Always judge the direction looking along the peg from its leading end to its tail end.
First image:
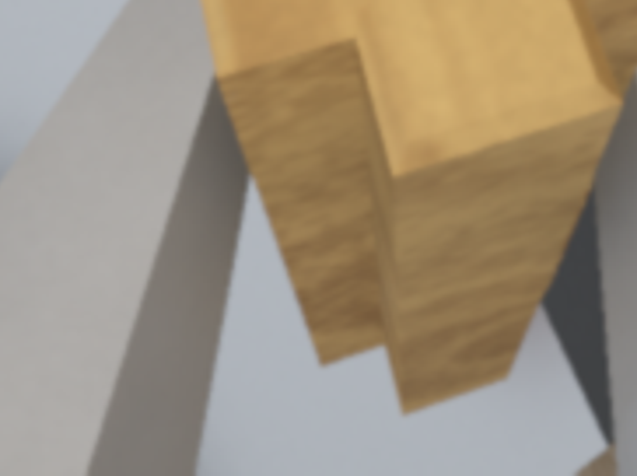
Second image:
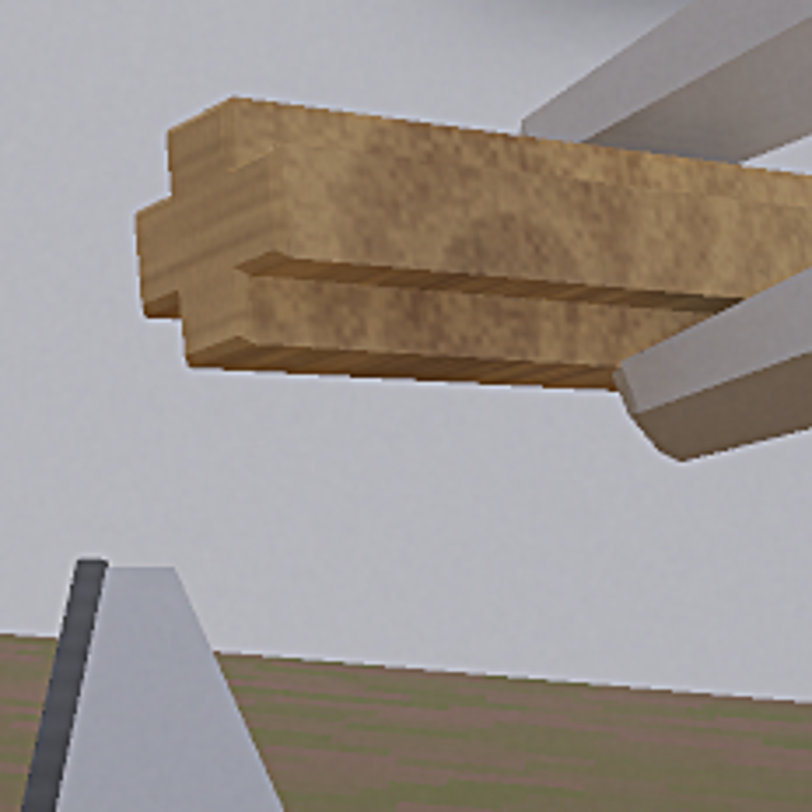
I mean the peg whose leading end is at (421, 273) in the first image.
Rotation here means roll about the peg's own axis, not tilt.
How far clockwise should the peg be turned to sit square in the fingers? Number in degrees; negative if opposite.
-19
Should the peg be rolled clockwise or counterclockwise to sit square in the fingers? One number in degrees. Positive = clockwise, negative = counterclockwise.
-19
